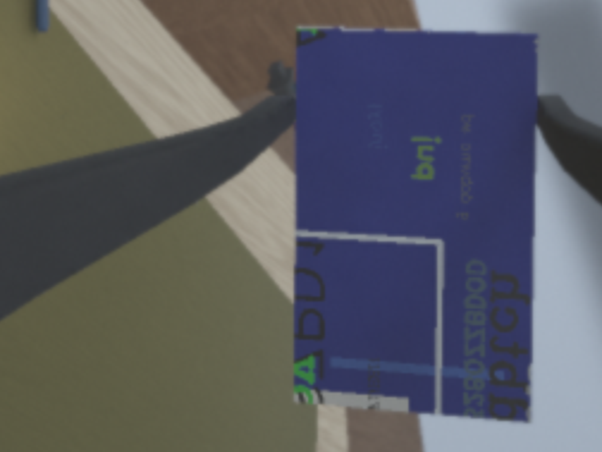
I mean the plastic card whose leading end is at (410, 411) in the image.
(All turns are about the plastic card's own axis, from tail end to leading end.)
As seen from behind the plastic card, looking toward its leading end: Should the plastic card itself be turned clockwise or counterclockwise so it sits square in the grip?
counterclockwise

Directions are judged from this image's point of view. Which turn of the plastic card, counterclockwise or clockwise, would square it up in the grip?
counterclockwise

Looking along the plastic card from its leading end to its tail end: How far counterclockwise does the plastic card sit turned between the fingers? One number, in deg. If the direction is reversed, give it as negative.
6
